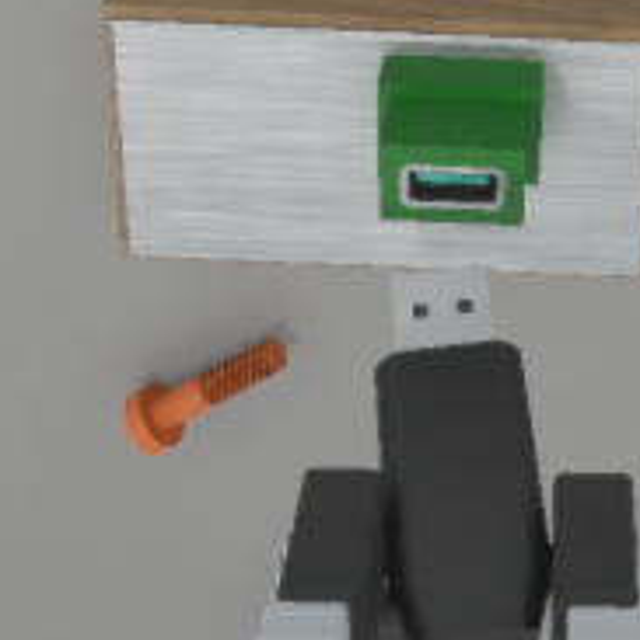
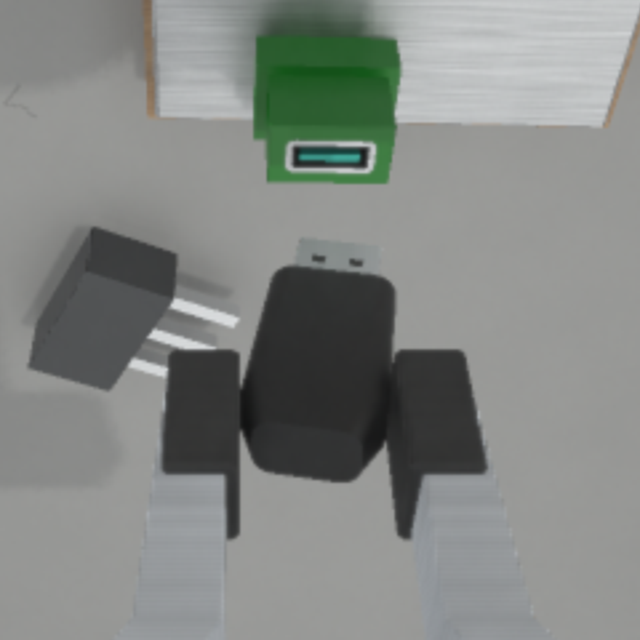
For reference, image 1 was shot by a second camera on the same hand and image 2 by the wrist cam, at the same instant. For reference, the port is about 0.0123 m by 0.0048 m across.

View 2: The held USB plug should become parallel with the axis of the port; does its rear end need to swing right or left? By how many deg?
8 degrees right
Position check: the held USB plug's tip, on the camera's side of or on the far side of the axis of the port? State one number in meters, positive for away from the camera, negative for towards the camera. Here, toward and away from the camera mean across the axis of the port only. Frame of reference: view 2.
0.0008
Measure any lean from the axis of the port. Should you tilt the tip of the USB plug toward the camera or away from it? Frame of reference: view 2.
toward
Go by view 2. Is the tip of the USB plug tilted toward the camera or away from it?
away
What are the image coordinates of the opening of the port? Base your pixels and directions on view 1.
[452, 187]
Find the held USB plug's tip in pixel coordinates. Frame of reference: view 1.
[438, 278]
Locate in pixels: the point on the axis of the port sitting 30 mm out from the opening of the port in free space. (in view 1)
[432, 338]
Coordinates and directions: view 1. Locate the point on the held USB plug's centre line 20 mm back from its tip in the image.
[454, 431]
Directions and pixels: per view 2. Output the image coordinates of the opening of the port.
[330, 156]
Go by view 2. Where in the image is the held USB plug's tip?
[339, 254]
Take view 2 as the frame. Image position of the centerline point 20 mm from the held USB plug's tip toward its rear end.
[326, 332]
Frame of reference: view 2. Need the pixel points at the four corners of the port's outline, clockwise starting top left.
[292, 144], [370, 146], [367, 168], [291, 167]
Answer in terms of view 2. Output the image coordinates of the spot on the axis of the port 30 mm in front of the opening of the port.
[344, 303]
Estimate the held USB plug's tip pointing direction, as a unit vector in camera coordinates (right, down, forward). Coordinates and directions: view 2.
[0.17, -0.37, 0.91]
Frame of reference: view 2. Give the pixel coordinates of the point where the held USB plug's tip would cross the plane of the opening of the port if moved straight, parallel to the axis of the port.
[331, 160]
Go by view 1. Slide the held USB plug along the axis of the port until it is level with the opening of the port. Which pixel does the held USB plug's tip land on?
[451, 182]
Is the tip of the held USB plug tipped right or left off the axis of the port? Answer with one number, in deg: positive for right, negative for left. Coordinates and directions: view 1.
-12
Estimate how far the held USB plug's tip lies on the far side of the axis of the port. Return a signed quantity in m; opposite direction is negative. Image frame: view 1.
-0.0008
